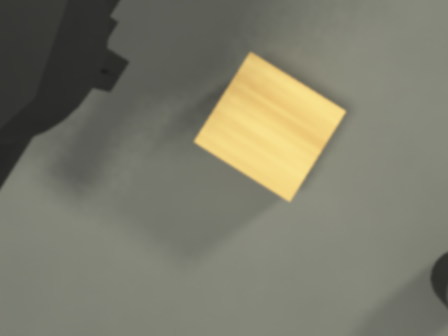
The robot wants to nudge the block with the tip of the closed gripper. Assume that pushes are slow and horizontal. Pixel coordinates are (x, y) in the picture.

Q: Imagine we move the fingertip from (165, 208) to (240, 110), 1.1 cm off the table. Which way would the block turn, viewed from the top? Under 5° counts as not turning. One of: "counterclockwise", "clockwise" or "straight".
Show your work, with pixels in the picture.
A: In the picture, it goes mostly up.
The center of mass is at (271, 127).
The push's line passes left of the center of mass.
Pushing up, left of the center of mass, turns it clockwise.
Answer: clockwise
